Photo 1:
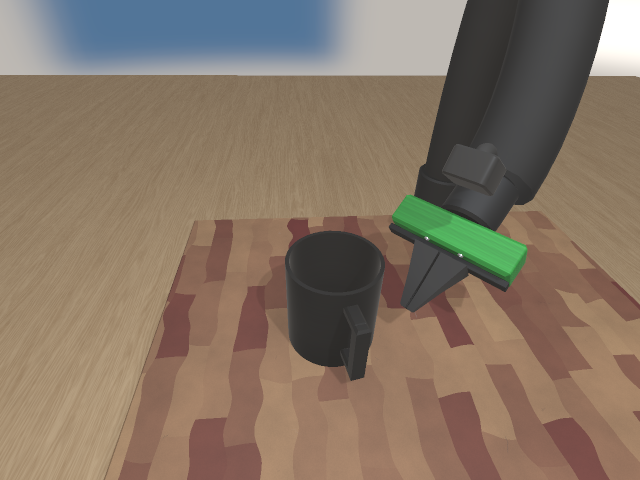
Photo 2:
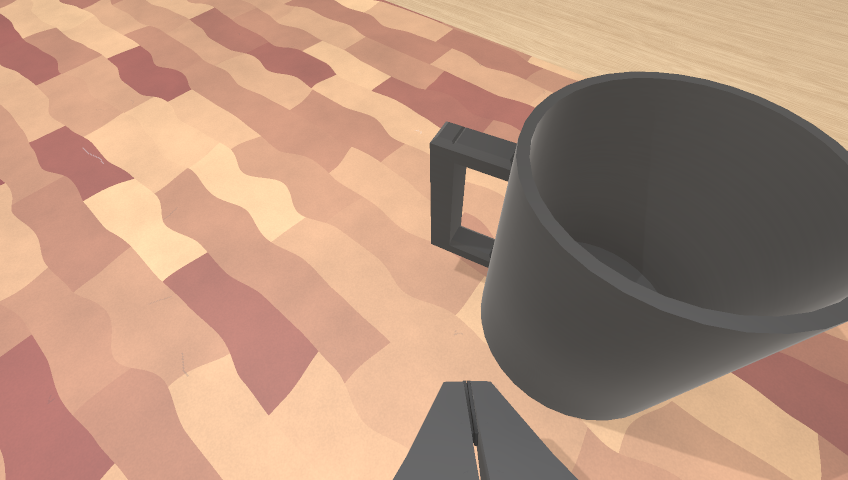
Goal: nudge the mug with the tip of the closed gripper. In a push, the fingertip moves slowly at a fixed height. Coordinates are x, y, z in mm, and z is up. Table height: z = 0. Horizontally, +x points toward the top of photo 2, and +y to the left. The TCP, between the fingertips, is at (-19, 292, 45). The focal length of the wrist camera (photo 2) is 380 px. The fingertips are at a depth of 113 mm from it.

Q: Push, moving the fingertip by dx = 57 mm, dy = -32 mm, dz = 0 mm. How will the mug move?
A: It slides, and turns clockwise by about 20° (seen from above).

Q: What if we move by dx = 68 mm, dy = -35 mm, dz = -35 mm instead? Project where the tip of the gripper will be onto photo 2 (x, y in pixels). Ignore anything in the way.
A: (526, 255)
